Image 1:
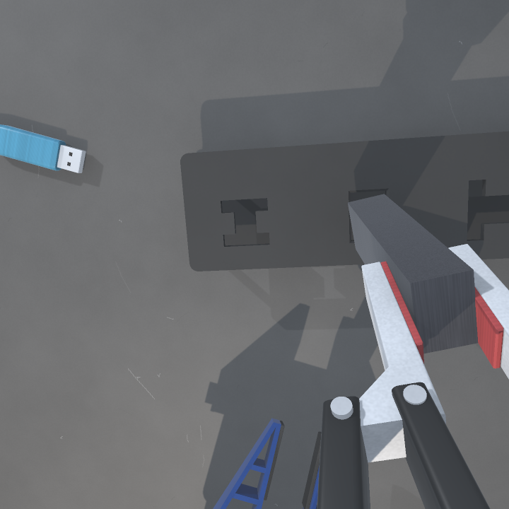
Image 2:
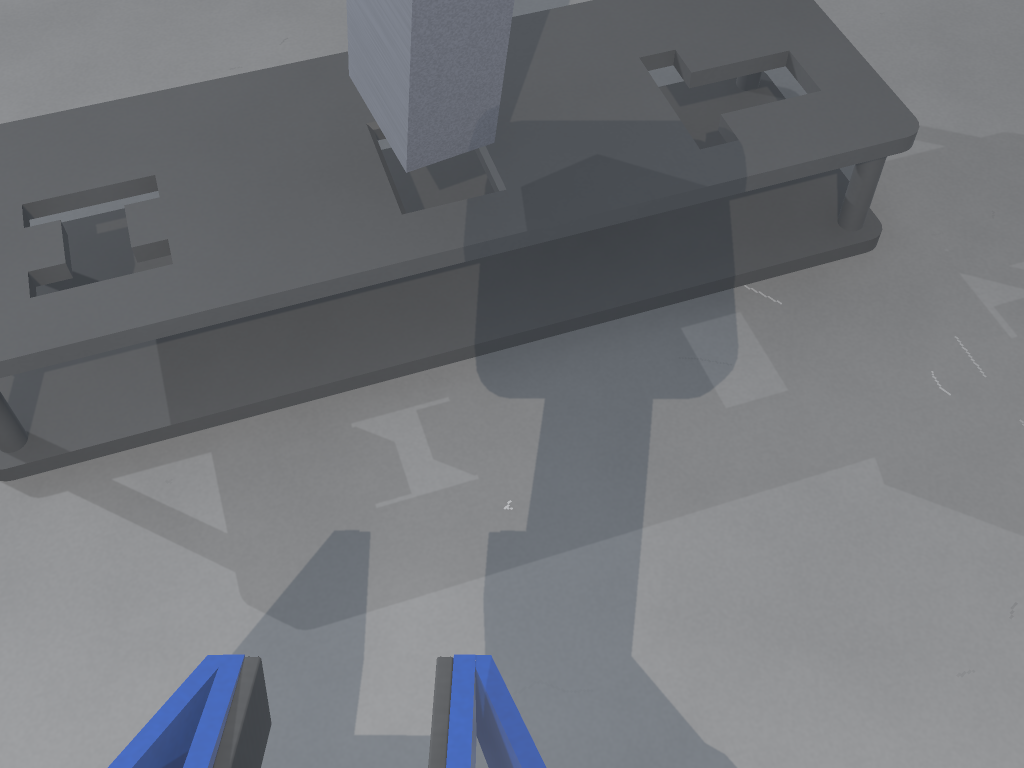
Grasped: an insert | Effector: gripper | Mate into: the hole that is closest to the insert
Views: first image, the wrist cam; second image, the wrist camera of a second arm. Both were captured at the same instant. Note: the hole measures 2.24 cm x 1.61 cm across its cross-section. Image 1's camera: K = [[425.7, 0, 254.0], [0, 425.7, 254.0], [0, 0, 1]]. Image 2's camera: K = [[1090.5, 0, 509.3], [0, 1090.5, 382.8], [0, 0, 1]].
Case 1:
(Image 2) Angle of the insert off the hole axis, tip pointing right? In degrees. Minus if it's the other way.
-6

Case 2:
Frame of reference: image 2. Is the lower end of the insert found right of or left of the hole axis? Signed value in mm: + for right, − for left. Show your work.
Tip at [420, 108], hole at [434, 155]
Gap along the axis ≈ 11.4 mm
Pushed straight in, it lands at [426, 162]
Its miss has a component of 8.8 px left
Scale that way ≈ 5.85 px/mm
Offset = 8.8 / 5.85 = 1.5 mm
Answer: -1.5

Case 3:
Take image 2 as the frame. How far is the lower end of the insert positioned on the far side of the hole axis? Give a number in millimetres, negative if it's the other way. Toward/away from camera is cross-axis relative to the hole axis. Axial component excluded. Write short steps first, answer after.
Tip at [420, 108], hole at [434, 155]
Gap along the axis ≈ 11.4 mm
Pushed straight in, it lands at [426, 162]
Its miss has a component of 6.5 px closer to the camera
Scale that way ≈ 3.91 px/mm
Offset = 6.5 / 3.91 = 1.7 mm
Answer: -1.7

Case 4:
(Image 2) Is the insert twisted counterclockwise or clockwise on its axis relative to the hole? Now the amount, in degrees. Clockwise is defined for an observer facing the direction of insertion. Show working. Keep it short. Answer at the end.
Across its tip, its midline runs from [376, 122] to [463, 94]
Matched to the hole, that would run from [374, 116] to [466, 100]
So it's rolled about 10° counterclockwise
Answer: Counterclockwise, 10°

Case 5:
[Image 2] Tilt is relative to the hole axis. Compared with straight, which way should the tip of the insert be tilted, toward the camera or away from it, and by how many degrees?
Toward the camera, 10°

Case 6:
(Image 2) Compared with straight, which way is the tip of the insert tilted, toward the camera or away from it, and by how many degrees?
Away from the camera, 10°
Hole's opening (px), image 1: [369, 216]
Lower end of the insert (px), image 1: [369, 222]
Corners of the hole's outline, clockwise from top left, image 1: [350, 192], [386, 190], [387, 239], [351, 241]
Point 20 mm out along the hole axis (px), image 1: [377, 221]
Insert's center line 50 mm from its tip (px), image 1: [407, 267]
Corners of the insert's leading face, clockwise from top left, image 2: [348, 75], [434, 48], [494, 142], [406, 172]
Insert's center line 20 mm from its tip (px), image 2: [425, 14]
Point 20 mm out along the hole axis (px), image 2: [425, 57]
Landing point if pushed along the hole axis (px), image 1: [365, 219]

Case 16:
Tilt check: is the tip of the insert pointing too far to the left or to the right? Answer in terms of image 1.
left

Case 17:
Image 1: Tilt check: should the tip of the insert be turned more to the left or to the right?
right

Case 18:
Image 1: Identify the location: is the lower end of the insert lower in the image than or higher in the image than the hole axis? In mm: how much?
Lower, 1.4 mm

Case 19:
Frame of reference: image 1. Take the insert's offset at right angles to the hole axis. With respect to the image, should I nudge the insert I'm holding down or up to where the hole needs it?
up
